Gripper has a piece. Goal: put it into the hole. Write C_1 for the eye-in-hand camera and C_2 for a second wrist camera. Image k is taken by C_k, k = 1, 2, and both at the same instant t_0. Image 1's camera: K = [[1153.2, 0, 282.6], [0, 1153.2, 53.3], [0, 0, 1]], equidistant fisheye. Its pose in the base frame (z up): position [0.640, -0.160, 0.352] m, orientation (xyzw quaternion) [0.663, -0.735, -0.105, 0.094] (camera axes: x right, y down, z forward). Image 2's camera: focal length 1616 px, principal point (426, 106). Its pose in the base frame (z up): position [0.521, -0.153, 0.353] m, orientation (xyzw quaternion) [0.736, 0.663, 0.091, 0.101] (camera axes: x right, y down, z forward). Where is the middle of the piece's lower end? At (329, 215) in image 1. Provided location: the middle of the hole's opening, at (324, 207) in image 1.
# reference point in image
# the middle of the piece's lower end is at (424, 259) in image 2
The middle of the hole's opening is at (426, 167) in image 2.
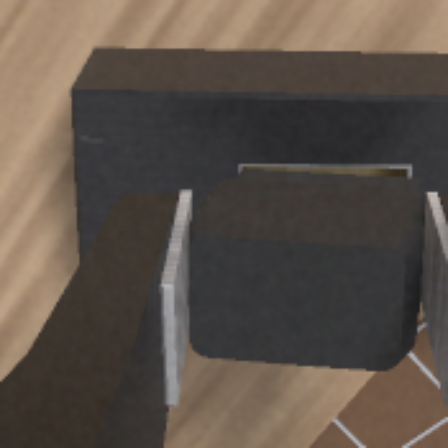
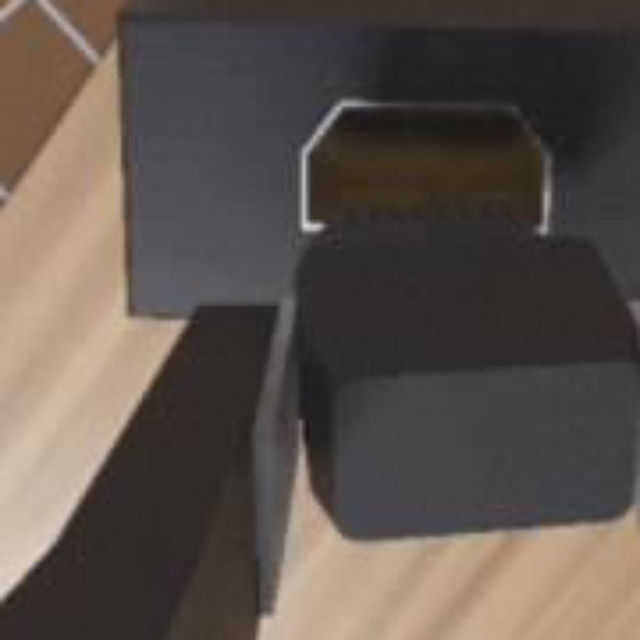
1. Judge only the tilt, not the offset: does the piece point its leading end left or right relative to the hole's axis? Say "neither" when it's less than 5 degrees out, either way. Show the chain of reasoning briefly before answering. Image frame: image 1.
Leading end at (329, 215)
30 mm back along its center line: (297, 297)
If it were straight, that would be at (338, 325)
The difference has a component of 38.6 px left
At about 9.0 px/mm, that's 38.6 / 9.0 = 4.3 mm
Its tail end leans asin(4.3 / 30) = 8° that way, so its leading end points right
So: right
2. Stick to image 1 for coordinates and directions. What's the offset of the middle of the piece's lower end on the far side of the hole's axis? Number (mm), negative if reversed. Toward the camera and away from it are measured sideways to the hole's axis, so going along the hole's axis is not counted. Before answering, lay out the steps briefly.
Image 1: leading end at (329, 215), hole at (324, 207)
Image 2: leading end at (424, 259), hole at (426, 167)
Let g be the gap along the axis, d the offset away from image 1's camera, and s the offset to the right in image 1
s ≈ 0.6 mm
In image 1 it looks 1.2 mm out along the axis: 0.41 g + 0.91 d = 1.2
In image 2 it looks 8.7 mm out along the axis: 0.3 g - 0.95 d + 0.09 s = 8.7
Solving: g = 13.6 mm, d = -4.8 mm
So: -4.8
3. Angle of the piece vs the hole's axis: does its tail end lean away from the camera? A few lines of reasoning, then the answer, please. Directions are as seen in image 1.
Leading end at (329, 215)
30 mm back along its center line: (297, 297)
If it were straight, that would be at (338, 325)
The difference has a component of 29.1 px towards the camera
At about 7.81 px/mm, that's 29.1 / 7.81 = 3.7 mm
Its tail end leans asin(3.7 / 30) = 7° that way, so its leading end points away from the camera
So: no
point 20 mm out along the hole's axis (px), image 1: (329, 268)
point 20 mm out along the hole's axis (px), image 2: (425, 235)
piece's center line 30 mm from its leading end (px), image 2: (483, 436)
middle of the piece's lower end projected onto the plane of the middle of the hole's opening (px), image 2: (424, 211)
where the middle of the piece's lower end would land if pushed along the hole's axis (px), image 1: (325, 177)
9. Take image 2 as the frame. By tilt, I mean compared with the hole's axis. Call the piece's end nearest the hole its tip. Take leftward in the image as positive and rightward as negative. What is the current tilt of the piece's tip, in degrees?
9°
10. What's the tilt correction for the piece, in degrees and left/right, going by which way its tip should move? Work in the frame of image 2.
9° right
